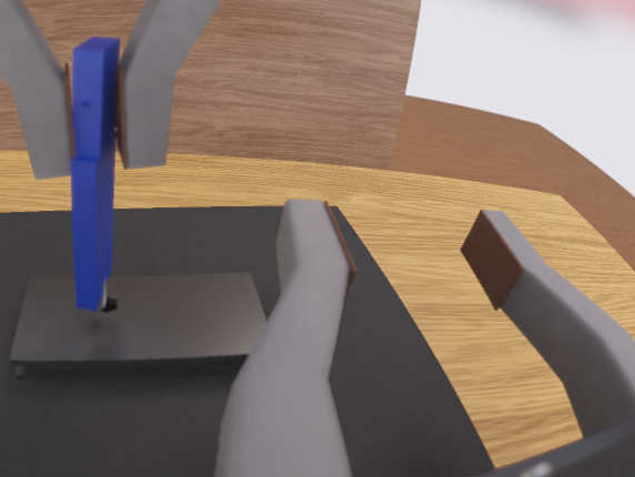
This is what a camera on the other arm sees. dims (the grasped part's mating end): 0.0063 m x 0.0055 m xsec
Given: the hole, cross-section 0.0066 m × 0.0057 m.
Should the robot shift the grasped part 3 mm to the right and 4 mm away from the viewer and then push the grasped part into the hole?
Not yet. Swing the grasped part's tail end 4 degrees to the left and 3 degrees away from the viewer, pivoting on its tip. Roll it 12 degrees anticlockwise, as seen from its tail end. Then make that move, and guide it straight in.
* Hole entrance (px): (107, 304)
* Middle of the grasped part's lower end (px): (95, 303)
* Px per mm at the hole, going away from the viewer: 2.3
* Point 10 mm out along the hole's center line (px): (104, 278)
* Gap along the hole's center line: 5 mm
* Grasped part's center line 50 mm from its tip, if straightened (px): (79, 135)
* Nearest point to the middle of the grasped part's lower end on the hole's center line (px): (106, 292)
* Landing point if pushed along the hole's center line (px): (96, 315)
